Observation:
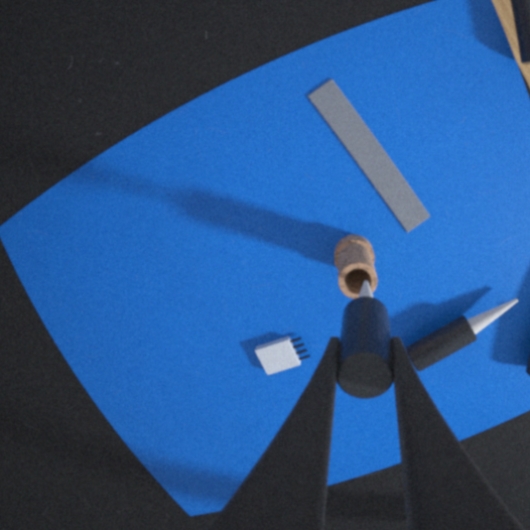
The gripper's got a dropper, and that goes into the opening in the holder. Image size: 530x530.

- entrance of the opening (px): (357, 281)
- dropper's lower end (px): (365, 282)
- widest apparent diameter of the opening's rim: 27 px
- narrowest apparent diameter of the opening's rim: 26 px
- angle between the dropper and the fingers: 0.4°
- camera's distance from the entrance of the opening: 22.2 cm
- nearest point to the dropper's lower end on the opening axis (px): (358, 282)
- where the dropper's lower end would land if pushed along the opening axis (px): (365, 281)
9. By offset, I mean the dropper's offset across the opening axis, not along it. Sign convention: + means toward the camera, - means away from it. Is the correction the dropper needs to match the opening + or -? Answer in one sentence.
The correction is +.
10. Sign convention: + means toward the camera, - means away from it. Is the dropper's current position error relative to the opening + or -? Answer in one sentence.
The error is -.
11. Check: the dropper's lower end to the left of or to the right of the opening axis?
right
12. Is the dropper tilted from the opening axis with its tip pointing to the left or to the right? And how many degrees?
right, 4.6°
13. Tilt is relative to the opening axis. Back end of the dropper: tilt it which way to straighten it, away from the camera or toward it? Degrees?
Toward the camera, 1.7°
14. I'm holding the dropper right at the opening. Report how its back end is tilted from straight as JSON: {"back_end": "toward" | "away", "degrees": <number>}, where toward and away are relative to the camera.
{"back_end": "away", "degrees": 1.7}
